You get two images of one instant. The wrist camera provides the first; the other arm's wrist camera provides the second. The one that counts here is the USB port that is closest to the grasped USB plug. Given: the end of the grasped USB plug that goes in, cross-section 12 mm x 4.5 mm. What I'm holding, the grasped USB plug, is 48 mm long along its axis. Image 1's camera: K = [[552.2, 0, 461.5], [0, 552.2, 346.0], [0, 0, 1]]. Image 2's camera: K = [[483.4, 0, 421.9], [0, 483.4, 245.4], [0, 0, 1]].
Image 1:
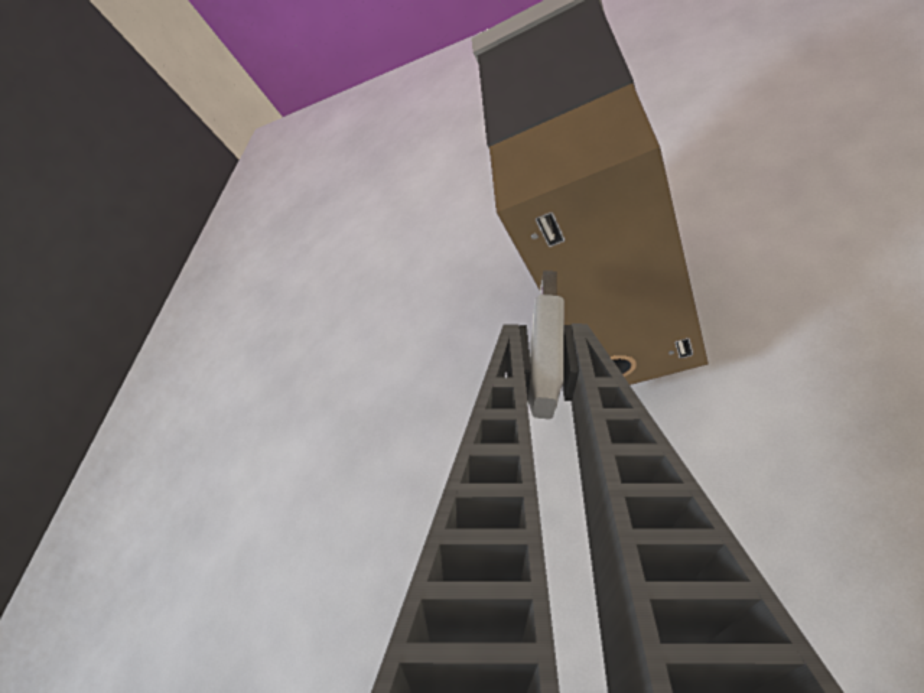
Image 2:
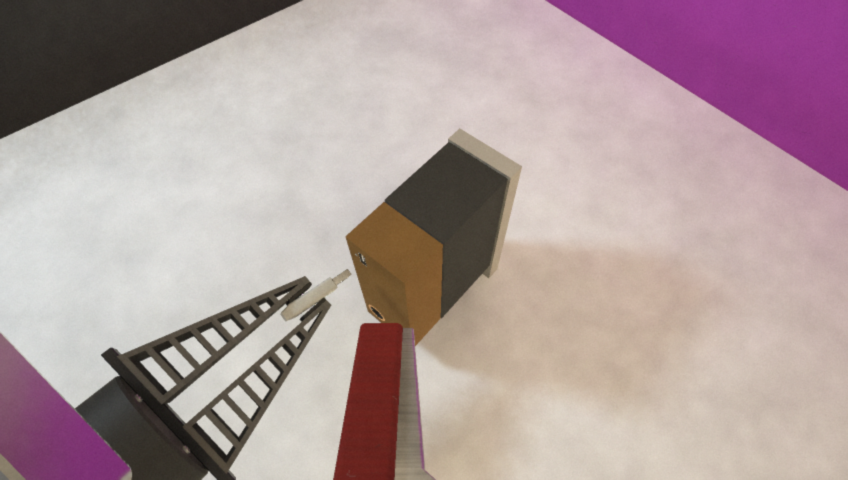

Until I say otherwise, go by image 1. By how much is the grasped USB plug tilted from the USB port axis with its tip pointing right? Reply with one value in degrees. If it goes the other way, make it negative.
8

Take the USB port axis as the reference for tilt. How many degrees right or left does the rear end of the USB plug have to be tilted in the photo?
8° right.

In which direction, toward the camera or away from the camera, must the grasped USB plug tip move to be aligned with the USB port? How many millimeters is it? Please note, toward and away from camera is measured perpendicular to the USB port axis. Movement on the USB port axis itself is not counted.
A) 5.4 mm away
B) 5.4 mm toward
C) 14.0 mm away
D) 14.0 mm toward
D

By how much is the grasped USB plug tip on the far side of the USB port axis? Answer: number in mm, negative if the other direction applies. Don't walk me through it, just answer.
14.0

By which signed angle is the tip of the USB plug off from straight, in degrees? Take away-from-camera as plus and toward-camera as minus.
+5°

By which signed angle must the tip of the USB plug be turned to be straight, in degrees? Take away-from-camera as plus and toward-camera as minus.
-5°

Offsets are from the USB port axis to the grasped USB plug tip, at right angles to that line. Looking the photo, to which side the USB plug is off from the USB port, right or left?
Left

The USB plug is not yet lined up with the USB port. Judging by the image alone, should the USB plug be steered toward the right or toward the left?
Toward the right

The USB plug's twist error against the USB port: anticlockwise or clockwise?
The twist error is clockwise.

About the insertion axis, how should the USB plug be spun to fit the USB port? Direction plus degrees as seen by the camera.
CCW 25°
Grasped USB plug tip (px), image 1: [548, 284]
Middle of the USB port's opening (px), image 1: [550, 229]
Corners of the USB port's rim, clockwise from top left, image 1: [536, 218], [551, 213], [563, 240], [549, 245]
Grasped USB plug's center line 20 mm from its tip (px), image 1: [546, 330]
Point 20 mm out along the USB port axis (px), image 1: [559, 276]
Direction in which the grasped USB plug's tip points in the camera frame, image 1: [0.12, -0.76, 0.63]
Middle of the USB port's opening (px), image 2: [362, 259]
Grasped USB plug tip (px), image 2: [347, 273]
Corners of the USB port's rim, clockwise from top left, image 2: [358, 252], [364, 256], [366, 266], [361, 262]
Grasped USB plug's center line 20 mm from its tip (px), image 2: [321, 290]
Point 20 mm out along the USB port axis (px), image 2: [339, 281]
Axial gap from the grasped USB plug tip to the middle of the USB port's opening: 9.3 mm
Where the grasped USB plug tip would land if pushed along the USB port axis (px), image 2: [358, 263]
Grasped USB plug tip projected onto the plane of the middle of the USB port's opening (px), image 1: [544, 263]

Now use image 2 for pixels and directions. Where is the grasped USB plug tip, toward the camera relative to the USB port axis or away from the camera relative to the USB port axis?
Away

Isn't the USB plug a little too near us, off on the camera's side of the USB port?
No
